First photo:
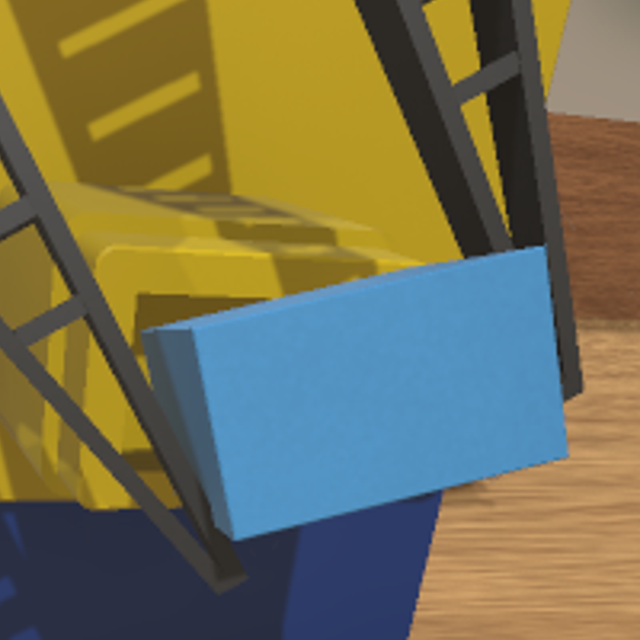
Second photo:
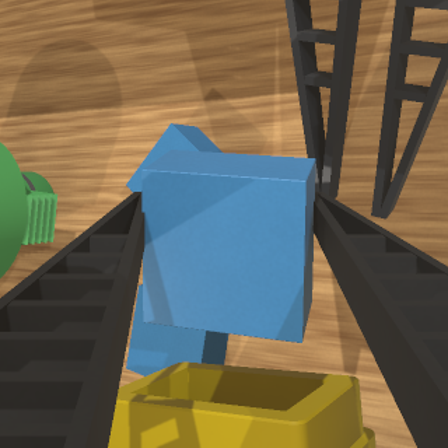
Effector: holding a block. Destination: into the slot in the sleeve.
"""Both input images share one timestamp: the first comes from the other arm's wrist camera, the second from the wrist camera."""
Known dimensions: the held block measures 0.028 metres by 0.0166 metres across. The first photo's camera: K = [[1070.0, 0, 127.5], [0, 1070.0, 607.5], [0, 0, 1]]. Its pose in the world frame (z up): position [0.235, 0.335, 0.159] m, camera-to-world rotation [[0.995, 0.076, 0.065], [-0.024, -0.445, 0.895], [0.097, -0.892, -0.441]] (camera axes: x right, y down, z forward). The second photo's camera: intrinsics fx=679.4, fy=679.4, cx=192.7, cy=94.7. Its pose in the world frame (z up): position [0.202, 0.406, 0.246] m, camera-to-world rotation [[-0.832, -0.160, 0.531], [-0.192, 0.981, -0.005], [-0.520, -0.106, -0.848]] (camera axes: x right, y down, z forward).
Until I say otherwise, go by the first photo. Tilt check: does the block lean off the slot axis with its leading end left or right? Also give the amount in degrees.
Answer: right, 9.9°
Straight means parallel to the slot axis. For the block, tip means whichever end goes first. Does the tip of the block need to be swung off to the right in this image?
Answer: No.
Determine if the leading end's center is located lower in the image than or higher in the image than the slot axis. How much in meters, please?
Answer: higher, 0.0050 m
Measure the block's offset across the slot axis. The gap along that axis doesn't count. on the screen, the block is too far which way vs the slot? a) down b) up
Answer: b
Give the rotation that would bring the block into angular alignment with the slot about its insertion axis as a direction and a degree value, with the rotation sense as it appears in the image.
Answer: clockwise 15.5 deg
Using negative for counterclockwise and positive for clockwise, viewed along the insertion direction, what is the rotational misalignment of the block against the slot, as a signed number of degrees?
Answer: -15.5°
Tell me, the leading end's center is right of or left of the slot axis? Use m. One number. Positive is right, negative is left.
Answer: -0.0031
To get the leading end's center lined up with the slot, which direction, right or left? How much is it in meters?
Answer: right, 0.0031 m
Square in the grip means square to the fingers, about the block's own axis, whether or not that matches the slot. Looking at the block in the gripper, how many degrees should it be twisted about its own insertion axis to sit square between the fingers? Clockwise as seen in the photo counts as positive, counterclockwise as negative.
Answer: -15.5°
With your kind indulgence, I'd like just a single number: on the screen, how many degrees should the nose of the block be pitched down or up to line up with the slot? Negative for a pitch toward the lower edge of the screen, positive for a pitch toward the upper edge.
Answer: +13.8°
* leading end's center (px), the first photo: (289, 381)
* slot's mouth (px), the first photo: (256, 387)
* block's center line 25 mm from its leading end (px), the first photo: (375, 393)
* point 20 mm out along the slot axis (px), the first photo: (337, 442)
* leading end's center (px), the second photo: (230, 311)
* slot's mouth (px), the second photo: (230, 386)
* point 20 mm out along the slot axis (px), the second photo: (223, 277)
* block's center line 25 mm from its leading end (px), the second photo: (231, 179)
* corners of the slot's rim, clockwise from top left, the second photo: (129, 393), (187, 367), (329, 380), (285, 411)
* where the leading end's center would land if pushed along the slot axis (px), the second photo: (235, 394)
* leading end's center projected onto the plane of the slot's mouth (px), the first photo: (233, 347)
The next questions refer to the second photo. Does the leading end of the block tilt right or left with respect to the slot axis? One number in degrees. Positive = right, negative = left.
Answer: -3.7
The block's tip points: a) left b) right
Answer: a
